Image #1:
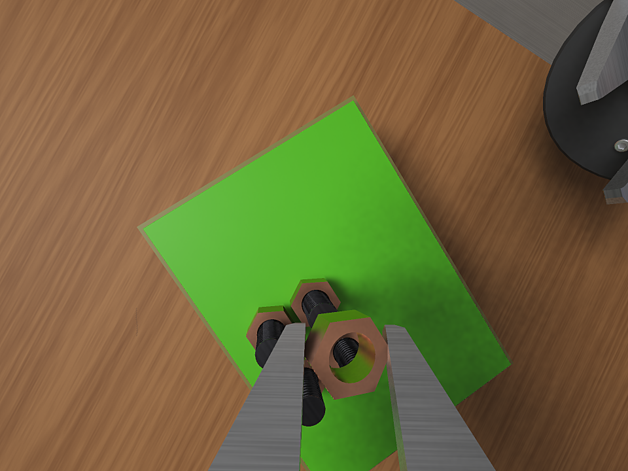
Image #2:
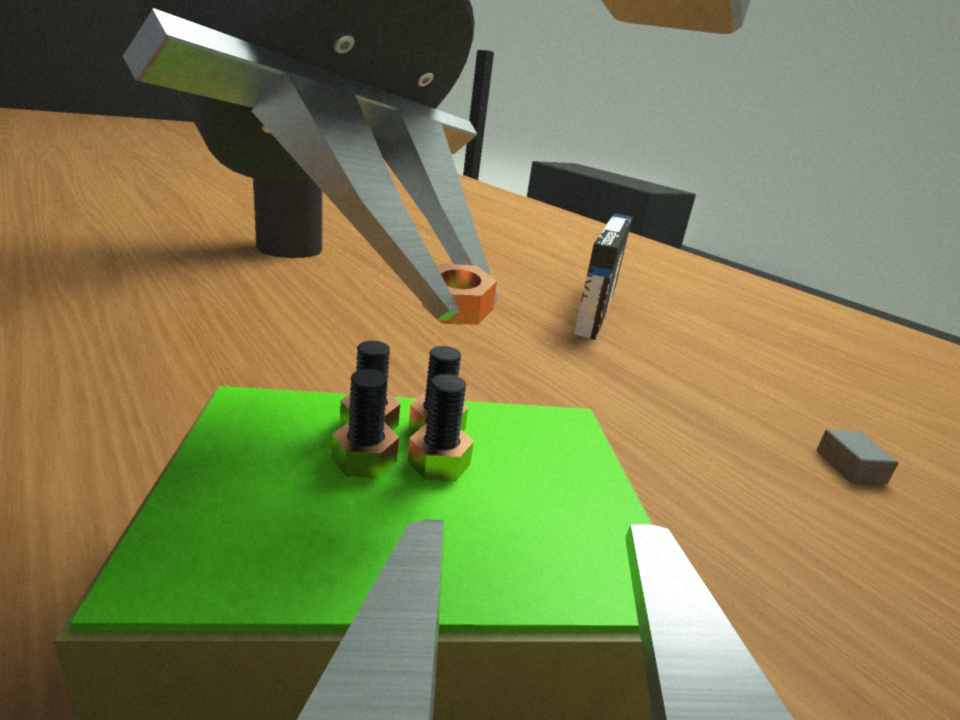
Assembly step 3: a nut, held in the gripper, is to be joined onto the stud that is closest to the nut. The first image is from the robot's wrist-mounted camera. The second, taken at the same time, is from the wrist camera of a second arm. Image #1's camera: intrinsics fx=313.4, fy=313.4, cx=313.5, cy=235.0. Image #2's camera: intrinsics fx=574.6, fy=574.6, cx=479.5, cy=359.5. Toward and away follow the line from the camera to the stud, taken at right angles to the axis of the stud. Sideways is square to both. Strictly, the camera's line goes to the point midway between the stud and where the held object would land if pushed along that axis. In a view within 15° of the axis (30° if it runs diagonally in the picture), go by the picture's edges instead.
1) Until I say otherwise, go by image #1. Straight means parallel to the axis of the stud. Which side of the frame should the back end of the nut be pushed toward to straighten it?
Left
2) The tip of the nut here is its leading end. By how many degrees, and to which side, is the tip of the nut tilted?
10° to the left
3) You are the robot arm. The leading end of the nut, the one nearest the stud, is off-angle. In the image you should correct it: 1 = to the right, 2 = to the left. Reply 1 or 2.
1
